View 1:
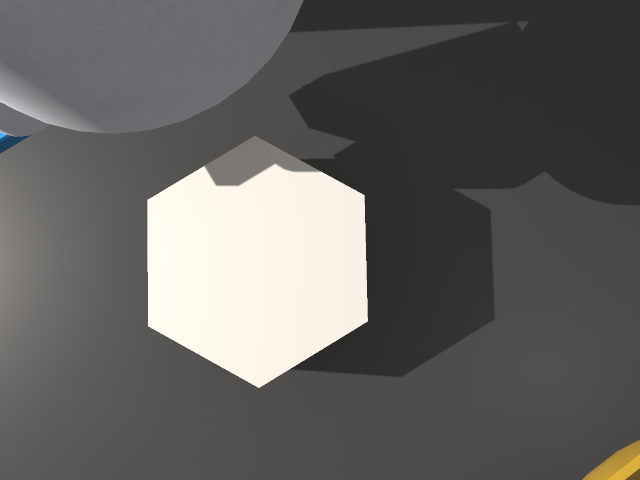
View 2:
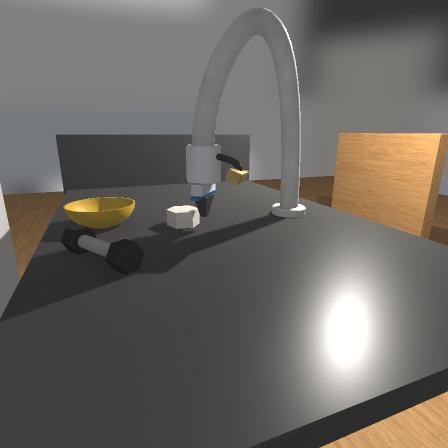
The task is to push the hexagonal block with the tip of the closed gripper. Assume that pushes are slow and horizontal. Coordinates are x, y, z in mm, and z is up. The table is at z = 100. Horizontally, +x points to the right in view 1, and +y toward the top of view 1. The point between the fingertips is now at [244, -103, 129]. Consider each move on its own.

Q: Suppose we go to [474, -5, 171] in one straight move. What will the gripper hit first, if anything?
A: Nothing

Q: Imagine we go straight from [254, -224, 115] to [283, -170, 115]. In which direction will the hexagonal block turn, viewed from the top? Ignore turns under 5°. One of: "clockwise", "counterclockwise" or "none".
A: counterclockwise

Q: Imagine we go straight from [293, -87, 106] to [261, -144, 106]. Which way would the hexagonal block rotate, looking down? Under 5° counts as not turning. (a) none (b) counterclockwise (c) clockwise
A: b

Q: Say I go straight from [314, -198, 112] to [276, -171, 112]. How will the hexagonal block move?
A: It slides along with almost no turn.

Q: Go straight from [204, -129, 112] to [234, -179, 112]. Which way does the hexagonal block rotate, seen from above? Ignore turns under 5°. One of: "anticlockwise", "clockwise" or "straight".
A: anticlockwise

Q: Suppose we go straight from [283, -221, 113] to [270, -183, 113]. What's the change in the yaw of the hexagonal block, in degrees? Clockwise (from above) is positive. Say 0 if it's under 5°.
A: 0

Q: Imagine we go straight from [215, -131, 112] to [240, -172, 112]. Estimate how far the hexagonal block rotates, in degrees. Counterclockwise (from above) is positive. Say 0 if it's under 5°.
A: 23

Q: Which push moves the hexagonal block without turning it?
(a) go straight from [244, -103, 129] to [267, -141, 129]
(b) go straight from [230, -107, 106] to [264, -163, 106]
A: (b)
